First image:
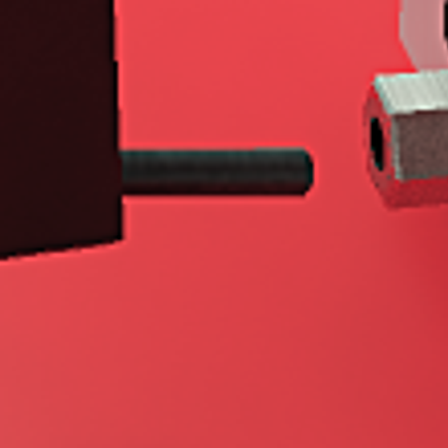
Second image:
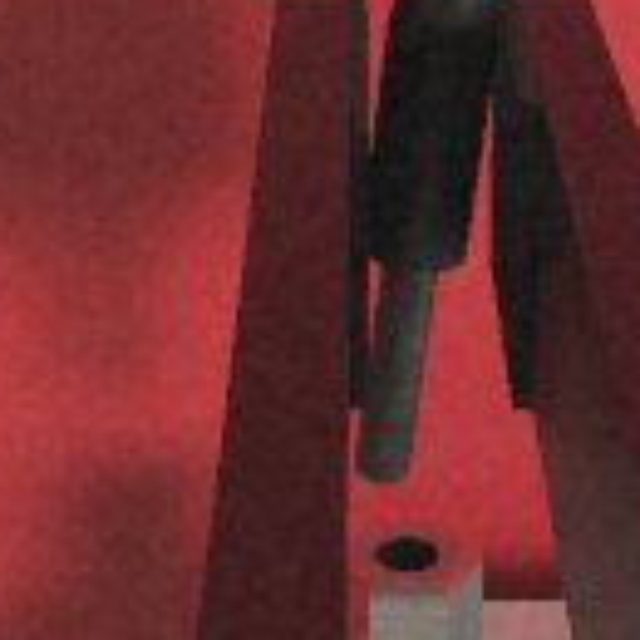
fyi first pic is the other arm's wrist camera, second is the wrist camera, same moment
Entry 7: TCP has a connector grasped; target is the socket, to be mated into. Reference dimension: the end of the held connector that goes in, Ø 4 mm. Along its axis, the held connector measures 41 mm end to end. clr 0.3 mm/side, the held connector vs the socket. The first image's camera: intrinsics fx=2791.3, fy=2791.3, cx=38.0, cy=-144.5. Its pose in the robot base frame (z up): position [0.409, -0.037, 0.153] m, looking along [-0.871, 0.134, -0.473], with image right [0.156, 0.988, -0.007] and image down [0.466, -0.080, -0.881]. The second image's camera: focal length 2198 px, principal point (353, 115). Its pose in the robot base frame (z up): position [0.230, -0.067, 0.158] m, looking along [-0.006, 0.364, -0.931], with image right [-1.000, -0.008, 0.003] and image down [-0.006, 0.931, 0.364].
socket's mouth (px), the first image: (378, 143)
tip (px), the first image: (310, 172)
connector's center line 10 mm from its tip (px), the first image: (187, 172)
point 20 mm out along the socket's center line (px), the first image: (138, 167)
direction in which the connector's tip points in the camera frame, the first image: [1.00, 0.00, 0.06]
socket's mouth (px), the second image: (406, 554)
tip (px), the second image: (380, 474)
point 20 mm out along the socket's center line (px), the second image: (409, 302)
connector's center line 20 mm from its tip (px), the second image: (416, 222)
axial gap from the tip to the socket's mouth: 6.1 mm
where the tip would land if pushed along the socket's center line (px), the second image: (380, 548)
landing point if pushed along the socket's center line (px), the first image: (383, 164)

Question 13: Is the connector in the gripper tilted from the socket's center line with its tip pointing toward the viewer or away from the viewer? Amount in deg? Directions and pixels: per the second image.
2° away

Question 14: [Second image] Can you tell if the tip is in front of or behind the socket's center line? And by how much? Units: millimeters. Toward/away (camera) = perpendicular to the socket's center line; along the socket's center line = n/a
0.8 mm behind

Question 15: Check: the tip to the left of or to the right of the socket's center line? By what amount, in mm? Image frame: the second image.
1.9 mm left

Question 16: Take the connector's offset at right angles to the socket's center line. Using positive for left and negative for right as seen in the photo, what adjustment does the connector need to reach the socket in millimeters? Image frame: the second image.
-1.9 mm

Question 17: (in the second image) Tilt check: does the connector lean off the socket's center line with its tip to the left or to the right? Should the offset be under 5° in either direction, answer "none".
left

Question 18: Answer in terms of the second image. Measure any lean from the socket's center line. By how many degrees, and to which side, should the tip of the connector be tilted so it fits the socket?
7° to the right

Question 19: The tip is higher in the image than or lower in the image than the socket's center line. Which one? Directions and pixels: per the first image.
lower

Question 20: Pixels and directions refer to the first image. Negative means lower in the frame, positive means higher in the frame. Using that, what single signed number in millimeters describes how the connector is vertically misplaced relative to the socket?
-1.7 mm

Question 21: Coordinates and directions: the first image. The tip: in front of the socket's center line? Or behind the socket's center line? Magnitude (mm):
1.1 mm in front

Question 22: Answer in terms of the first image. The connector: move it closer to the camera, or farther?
Farther
